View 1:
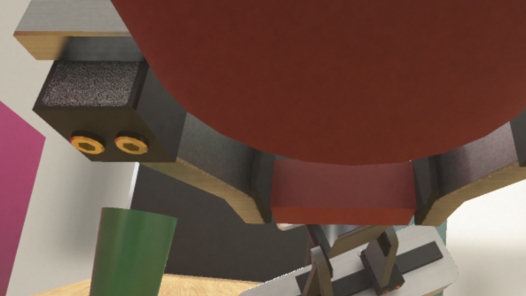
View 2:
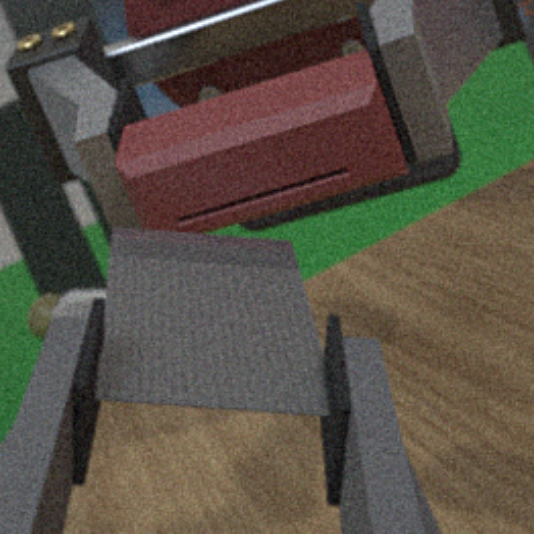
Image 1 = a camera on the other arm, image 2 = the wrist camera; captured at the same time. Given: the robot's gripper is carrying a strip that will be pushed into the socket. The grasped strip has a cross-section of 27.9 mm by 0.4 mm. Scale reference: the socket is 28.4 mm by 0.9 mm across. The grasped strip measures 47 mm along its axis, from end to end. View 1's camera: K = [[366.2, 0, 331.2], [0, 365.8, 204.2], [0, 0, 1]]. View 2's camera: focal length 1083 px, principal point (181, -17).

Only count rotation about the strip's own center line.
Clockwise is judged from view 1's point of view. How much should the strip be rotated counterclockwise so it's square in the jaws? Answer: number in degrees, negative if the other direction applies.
-3

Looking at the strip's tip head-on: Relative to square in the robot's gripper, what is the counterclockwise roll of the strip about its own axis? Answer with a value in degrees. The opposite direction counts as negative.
+3

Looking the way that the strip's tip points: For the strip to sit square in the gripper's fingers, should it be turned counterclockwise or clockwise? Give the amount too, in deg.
Counterclockwise, 3°

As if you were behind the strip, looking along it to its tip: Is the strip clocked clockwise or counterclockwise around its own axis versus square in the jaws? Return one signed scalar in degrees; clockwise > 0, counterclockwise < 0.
+3
